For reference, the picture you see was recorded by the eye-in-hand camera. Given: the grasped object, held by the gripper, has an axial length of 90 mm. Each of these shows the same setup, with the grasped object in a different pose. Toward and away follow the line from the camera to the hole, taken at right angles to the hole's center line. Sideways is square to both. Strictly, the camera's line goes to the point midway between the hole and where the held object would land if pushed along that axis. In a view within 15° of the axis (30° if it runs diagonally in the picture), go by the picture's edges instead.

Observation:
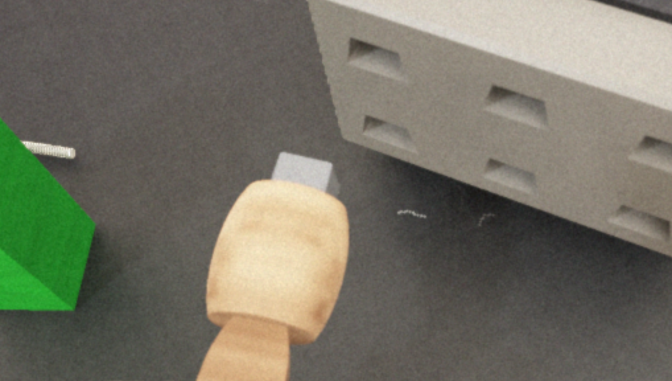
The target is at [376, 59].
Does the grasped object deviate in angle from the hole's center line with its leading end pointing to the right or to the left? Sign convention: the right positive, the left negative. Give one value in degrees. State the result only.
-13
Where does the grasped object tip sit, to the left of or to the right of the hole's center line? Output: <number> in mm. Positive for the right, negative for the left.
-1
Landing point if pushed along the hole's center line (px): [374, 53]
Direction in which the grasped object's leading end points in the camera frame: [0.16, -0.90, 0.41]

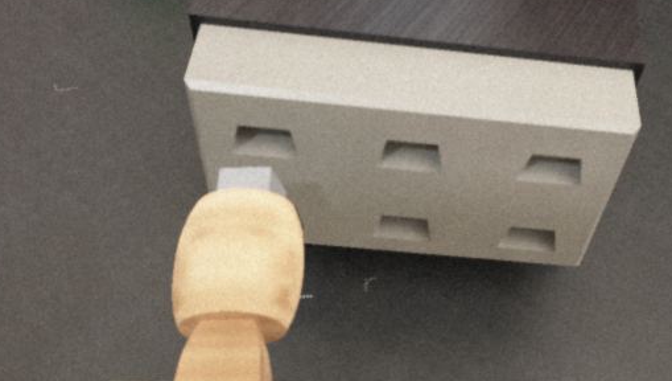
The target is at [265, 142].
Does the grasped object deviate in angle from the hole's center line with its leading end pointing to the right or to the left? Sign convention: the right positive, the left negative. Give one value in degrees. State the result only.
-5
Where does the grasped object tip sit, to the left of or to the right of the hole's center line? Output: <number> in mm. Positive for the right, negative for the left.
-1
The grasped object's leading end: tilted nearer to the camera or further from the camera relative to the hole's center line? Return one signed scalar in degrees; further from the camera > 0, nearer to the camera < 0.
-2
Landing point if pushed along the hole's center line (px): [262, 123]
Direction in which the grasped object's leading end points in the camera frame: [-0.04, -0.86, 0.51]

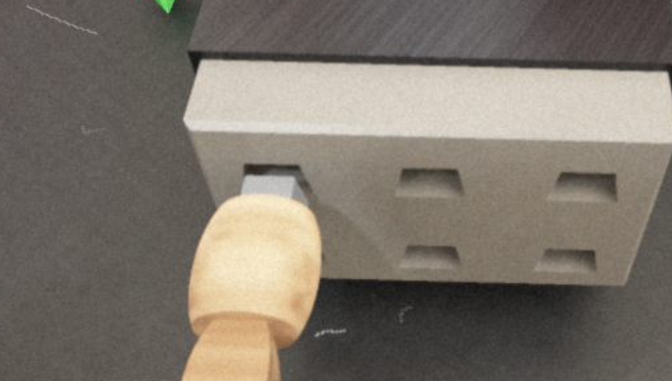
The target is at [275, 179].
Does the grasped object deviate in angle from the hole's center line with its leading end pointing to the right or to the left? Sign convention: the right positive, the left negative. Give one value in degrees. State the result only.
0
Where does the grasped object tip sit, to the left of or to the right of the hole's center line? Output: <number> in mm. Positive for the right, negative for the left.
0
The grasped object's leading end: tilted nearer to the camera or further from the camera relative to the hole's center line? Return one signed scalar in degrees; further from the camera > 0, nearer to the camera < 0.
0
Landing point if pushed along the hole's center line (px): [275, 179]
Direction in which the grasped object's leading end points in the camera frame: [0.02, -0.82, 0.57]

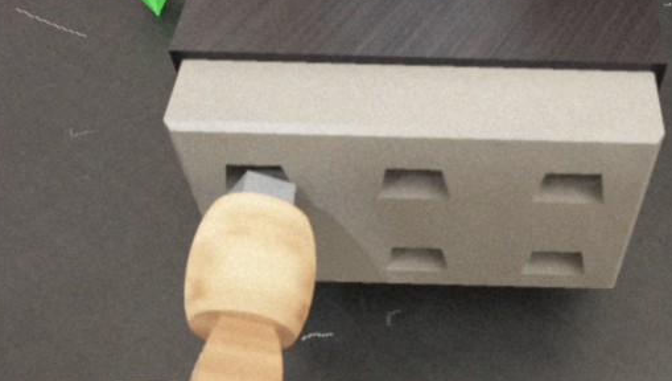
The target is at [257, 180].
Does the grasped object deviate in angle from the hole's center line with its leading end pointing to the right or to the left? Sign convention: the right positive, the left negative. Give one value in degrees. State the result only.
-2
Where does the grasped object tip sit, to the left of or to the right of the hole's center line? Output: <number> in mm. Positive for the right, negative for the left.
2
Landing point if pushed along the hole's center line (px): [267, 184]
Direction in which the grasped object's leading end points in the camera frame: [-0.01, -0.82, 0.57]

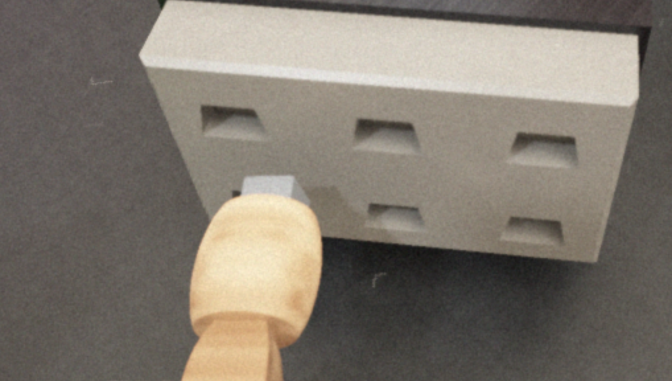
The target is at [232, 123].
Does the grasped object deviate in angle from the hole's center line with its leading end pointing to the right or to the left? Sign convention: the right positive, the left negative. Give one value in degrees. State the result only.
-5
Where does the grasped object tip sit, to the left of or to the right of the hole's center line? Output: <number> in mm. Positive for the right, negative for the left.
12
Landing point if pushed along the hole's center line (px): [286, 151]
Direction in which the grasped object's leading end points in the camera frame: [0.02, -0.82, 0.57]

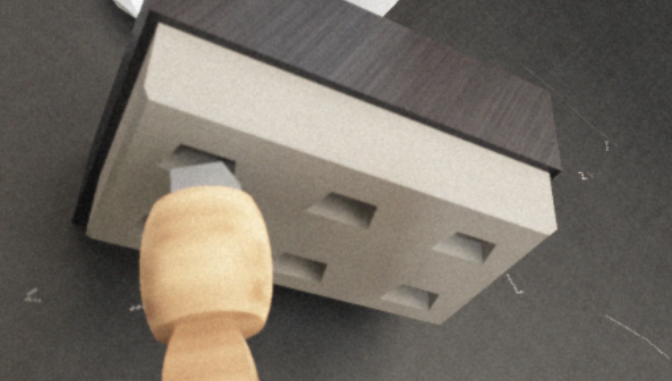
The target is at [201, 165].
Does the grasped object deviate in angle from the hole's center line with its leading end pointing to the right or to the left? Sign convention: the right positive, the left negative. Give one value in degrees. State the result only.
-9
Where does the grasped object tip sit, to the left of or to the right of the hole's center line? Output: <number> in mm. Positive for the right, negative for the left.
0
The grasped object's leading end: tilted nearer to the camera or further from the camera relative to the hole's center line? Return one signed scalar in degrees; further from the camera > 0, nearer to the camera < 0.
-1
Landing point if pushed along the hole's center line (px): [204, 160]
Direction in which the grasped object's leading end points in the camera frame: [-0.20, -0.86, 0.46]

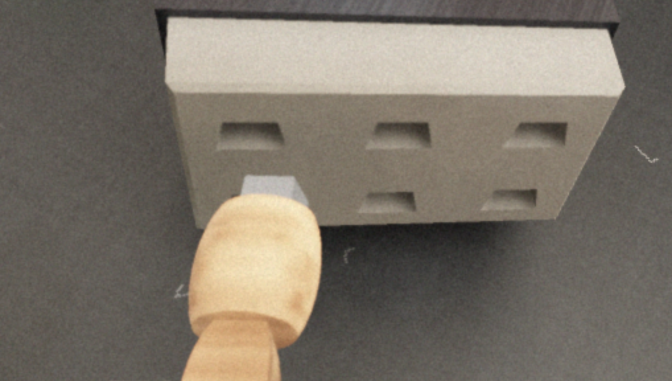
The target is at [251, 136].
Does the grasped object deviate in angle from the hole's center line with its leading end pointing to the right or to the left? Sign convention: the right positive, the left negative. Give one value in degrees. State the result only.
10
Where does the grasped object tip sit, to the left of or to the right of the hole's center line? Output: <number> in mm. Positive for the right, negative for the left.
4
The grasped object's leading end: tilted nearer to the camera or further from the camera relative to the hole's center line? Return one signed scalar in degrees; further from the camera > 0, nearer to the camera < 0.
5
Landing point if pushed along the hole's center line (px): [271, 135]
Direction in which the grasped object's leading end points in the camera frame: [0.02, -0.82, 0.57]

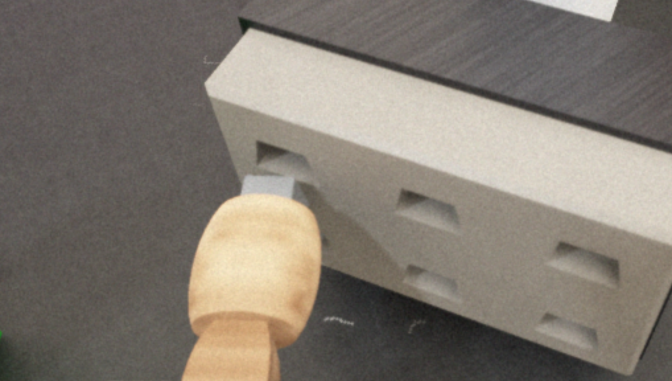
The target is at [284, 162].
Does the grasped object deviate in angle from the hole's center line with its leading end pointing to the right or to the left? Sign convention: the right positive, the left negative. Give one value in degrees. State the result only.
-18
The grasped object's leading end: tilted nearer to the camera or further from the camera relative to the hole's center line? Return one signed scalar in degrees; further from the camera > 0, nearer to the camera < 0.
13
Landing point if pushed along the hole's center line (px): [284, 172]
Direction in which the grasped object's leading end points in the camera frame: [0.02, -0.82, 0.57]
